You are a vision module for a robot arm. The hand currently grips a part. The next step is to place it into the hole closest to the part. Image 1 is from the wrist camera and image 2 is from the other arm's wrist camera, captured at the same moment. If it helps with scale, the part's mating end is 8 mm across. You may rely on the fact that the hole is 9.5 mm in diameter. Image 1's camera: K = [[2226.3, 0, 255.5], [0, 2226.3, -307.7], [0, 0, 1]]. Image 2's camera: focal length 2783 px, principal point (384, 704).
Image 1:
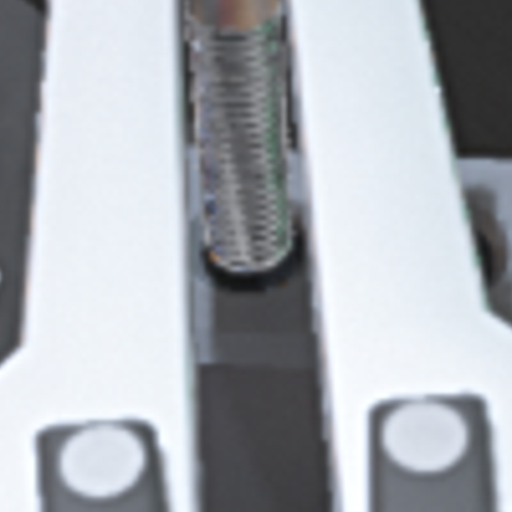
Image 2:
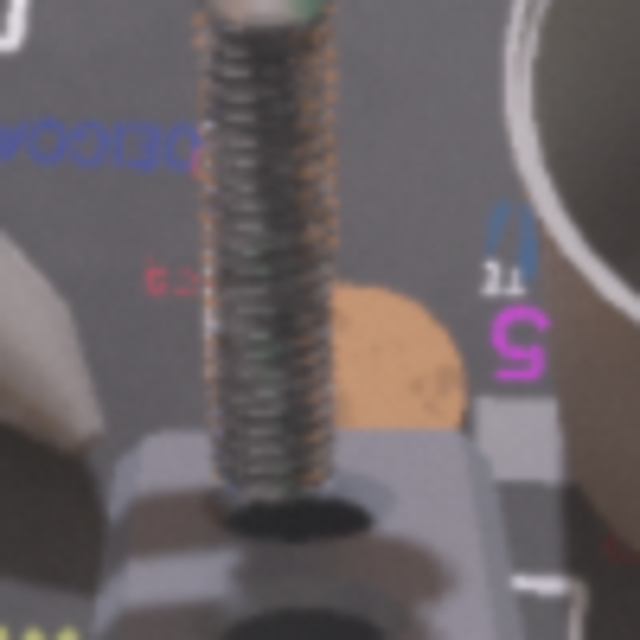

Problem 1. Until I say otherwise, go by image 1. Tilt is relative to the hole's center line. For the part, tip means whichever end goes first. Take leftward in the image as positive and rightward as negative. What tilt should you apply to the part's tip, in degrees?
-3°

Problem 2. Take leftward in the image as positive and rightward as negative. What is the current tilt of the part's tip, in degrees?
3°

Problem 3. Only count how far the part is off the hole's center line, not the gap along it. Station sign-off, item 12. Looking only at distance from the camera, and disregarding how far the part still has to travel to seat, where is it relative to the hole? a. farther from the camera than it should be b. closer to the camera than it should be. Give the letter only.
b
